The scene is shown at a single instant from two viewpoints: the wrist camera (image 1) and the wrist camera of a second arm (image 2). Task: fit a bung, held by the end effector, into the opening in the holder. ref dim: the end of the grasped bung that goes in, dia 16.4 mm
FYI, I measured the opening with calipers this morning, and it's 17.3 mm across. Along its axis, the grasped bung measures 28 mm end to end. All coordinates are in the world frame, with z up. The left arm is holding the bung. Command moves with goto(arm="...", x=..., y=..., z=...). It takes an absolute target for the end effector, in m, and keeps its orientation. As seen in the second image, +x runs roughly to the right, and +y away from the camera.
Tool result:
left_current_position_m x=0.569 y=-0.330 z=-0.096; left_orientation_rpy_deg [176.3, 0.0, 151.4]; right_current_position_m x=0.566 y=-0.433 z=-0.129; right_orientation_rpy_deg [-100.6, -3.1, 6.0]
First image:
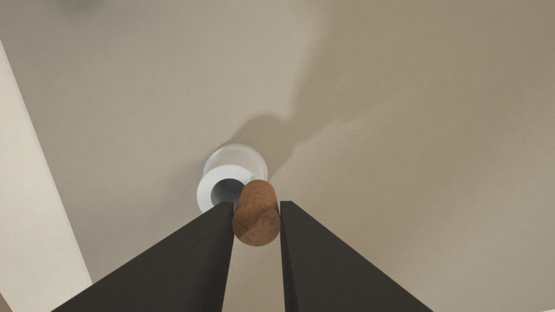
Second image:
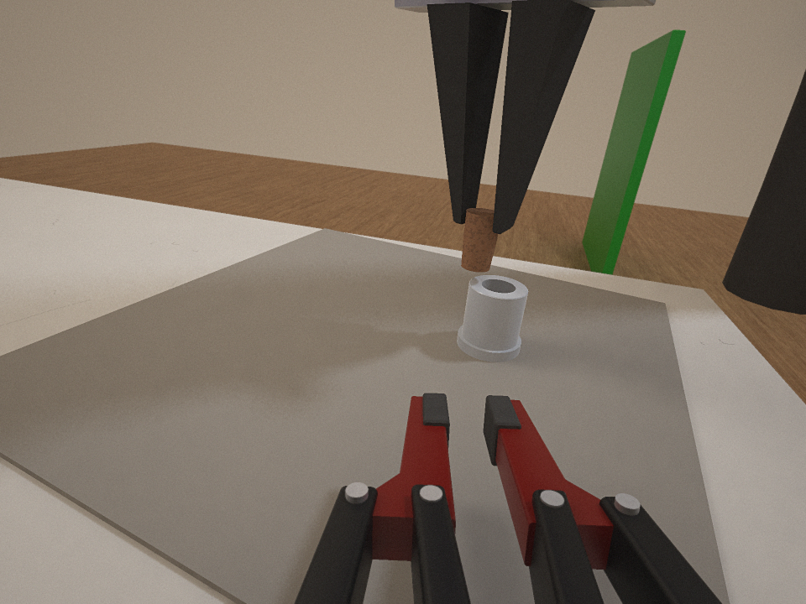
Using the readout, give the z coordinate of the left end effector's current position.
-0.096
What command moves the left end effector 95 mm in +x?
goto(arm="left", x=0.664, y=-0.330, z=-0.096)
